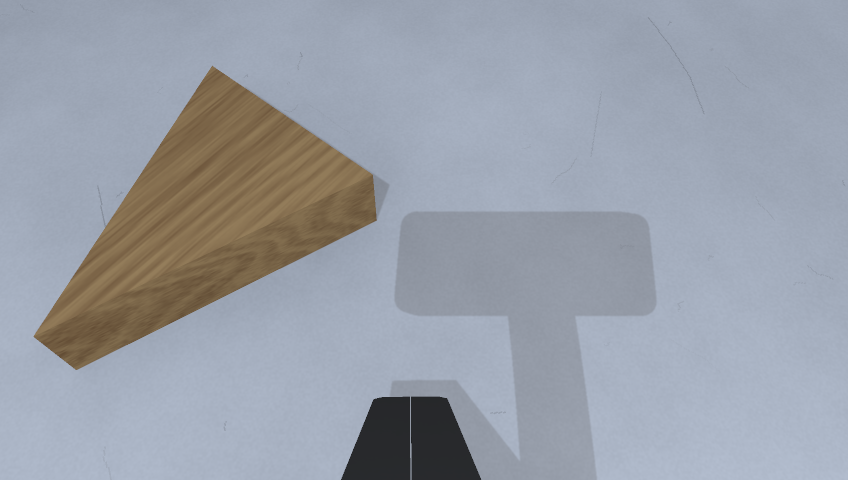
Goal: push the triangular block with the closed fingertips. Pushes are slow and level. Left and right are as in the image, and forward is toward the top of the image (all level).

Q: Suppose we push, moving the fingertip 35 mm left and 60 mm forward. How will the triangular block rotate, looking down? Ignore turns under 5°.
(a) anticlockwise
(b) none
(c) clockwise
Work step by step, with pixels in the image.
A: The push goes from (410, 406) to (264, 156).
In the image, it goes mostly up.
The center of mass is at (224, 205). Projected to the push's height, it's at (218, 192).
The push's line passes right of the center of mass.
Pushing up, right of the center of mass, turns it counterclockwise.
Answer: a

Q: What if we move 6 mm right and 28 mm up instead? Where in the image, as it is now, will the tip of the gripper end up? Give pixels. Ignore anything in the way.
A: (445, 356)

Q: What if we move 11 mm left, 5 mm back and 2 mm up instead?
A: (351, 432)
